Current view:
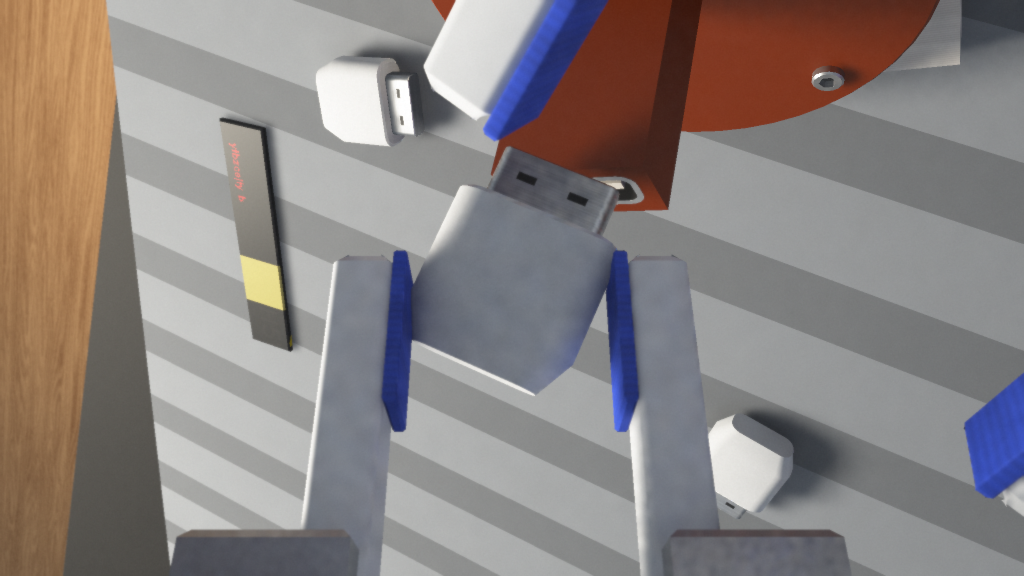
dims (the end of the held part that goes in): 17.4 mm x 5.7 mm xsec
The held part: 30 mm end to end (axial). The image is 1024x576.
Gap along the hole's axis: 2.3 mm
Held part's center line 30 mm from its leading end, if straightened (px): [519, 372]
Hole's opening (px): [578, 192]
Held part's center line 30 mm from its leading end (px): [475, 364]
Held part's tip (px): [562, 172]
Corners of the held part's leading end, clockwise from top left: [505, 142], [620, 189], [618, 201], [508, 157]
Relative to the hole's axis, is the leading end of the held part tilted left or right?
Right
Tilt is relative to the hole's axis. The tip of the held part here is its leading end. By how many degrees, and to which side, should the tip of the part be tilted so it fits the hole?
12° to the left
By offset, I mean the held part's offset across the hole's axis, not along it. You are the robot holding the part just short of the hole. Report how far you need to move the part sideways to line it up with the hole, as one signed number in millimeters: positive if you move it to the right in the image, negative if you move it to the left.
+2.9 mm
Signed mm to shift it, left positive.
-2.9 mm
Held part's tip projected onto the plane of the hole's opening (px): [565, 158]
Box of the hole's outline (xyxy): [519, 179, 640, 203]
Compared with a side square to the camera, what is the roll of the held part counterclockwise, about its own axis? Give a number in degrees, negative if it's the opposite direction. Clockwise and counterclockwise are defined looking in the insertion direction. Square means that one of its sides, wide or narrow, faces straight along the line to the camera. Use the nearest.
9
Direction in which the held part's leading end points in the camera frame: [0.41, -0.90, 0.16]
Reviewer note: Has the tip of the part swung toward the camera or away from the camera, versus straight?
The tip has swung 11° toward the camera.
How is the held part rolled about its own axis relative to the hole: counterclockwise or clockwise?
Clockwise
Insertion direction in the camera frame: [0.21, -0.91, 0.35]
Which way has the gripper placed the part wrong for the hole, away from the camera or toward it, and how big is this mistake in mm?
Toward the camera, 9.2 mm.
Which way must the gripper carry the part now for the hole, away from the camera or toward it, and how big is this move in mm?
Away from the camera, 9.2 mm.
